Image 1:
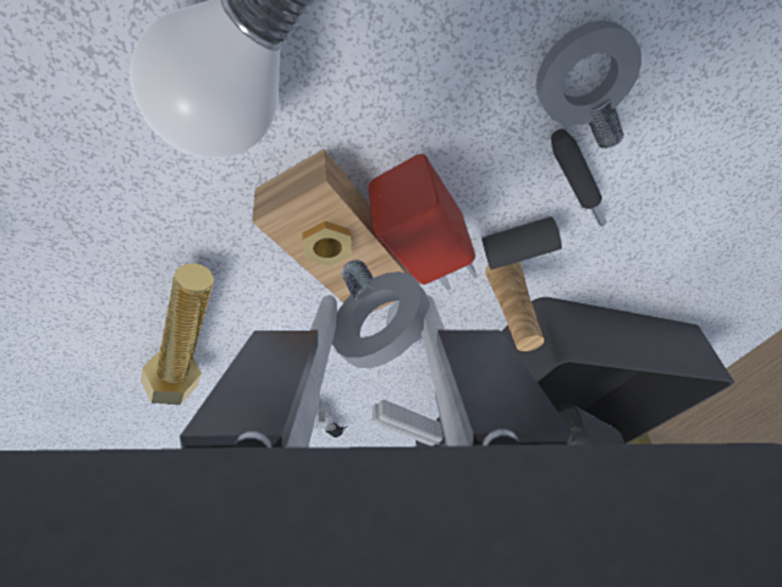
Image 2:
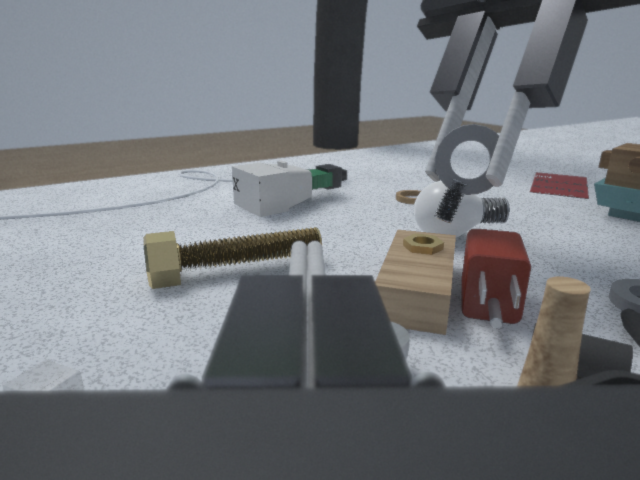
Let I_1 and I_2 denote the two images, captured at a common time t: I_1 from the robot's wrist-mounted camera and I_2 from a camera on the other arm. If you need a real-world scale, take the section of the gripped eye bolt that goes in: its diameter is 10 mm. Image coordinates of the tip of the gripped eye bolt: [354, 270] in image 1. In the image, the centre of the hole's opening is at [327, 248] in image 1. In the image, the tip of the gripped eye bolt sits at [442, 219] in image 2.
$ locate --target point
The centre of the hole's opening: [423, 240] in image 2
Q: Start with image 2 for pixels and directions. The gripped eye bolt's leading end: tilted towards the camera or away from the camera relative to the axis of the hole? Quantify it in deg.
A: Towards, 10°
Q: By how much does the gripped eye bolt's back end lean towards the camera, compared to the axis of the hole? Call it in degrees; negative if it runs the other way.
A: -10
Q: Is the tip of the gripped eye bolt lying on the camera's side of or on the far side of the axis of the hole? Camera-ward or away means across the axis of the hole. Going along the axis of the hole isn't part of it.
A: Camera's side
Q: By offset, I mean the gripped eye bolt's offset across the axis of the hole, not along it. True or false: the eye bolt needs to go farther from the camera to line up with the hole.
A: True
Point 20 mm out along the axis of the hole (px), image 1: [330, 289]
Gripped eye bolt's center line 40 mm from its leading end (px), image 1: [387, 335]
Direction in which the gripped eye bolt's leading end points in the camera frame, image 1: [-0.31, -0.51, 0.80]
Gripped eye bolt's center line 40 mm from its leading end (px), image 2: [478, 141]
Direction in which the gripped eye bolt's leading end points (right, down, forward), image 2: [-0.36, 0.90, 0.26]
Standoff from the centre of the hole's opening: 13 mm
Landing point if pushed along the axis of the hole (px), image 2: [439, 244]
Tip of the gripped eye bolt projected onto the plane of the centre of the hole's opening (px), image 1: [351, 244]
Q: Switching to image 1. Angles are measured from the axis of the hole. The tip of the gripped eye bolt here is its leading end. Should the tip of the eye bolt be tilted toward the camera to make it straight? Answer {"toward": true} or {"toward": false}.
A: {"toward": true}
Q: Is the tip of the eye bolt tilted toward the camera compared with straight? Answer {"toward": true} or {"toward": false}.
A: {"toward": false}
